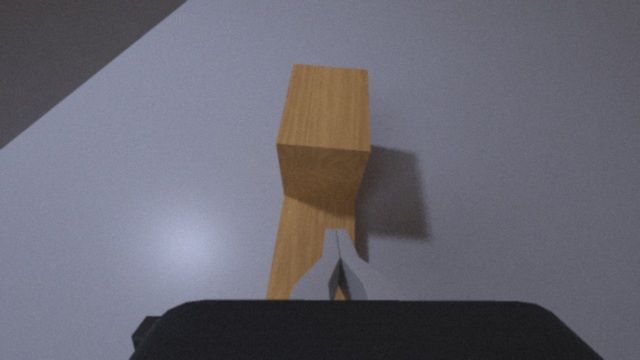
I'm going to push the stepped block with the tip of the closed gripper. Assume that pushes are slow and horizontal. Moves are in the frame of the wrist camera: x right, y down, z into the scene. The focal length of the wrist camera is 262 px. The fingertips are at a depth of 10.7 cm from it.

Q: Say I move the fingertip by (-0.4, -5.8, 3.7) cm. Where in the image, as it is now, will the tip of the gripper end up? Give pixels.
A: (323, 121)

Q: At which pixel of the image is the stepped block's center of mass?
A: (321, 170)

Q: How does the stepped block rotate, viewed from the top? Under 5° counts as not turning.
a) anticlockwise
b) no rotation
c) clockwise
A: b

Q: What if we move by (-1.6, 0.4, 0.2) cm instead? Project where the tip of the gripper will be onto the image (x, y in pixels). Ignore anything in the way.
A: (296, 251)

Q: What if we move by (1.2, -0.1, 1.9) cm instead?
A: (357, 231)

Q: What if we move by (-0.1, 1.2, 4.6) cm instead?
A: (328, 245)

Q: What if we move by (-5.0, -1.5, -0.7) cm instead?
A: (204, 207)
